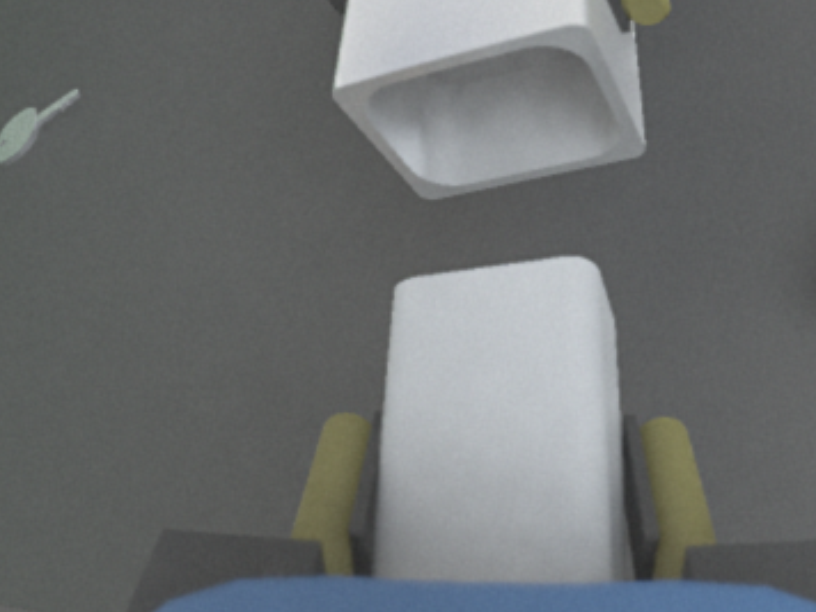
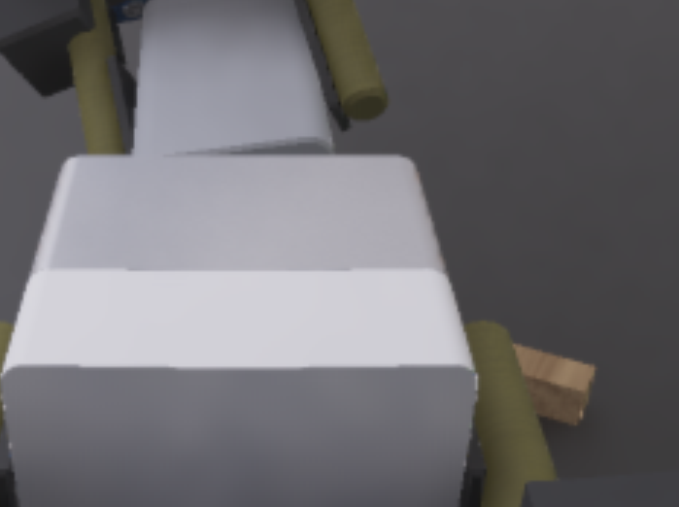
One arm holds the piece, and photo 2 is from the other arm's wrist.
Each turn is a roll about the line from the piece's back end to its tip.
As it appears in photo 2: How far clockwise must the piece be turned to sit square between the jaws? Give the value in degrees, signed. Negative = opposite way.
-15
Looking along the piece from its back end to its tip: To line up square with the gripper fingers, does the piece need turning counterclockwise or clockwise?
Clockwise
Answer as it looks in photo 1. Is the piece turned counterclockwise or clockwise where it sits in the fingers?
Counterclockwise
